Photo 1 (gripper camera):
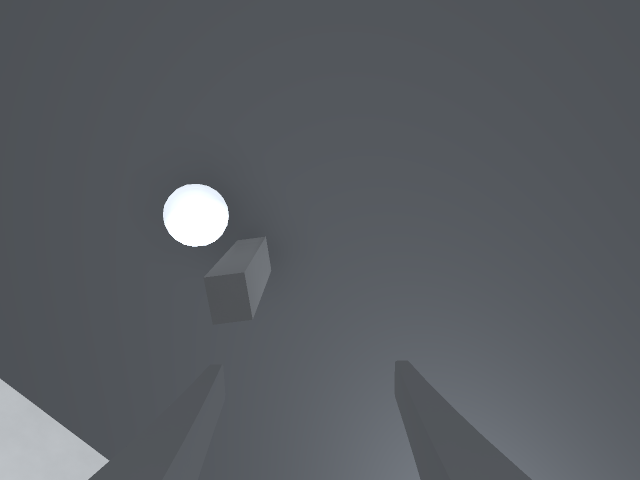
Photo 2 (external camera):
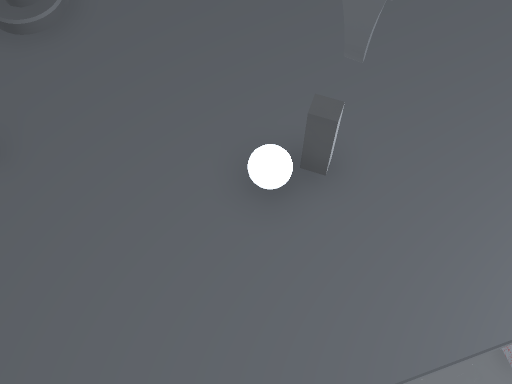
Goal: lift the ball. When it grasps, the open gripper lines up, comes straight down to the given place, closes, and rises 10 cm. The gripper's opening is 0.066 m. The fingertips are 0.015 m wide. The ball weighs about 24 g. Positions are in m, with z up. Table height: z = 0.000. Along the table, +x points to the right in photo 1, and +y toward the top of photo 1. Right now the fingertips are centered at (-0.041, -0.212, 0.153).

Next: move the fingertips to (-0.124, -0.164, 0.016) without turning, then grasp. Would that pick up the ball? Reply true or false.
true

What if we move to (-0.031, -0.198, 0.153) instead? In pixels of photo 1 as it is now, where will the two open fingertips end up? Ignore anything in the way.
(247, 346) and (420, 343)

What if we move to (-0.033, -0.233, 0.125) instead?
(256, 389) and (397, 386)
